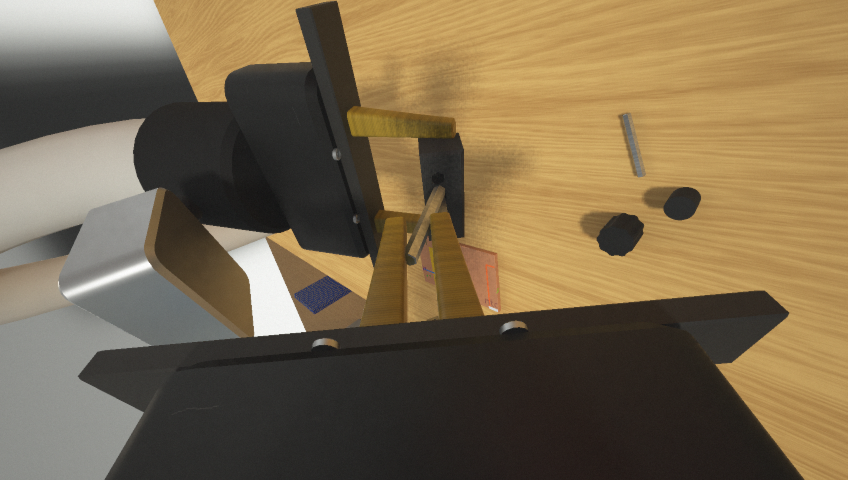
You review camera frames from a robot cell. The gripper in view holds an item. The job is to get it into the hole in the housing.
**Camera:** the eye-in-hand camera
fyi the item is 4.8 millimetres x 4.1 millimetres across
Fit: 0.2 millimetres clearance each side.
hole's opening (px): [438, 179]
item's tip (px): [439, 190]
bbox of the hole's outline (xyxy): [432, 173, 444, 184]
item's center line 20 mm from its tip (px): [425, 222]
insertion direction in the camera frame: [-0.04, -0.67, 0.74]
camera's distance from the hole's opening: 11.9 cm
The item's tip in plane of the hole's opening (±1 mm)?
no
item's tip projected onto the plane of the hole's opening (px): [438, 181]
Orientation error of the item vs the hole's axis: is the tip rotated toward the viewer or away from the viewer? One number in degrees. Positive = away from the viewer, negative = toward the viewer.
+4
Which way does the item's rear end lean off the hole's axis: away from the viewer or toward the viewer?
toward
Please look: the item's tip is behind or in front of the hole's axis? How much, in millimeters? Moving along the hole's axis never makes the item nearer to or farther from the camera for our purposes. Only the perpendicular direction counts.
behind, 1 mm
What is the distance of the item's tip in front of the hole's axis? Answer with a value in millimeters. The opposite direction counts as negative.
-1
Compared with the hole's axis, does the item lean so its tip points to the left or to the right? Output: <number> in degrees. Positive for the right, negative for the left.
+17
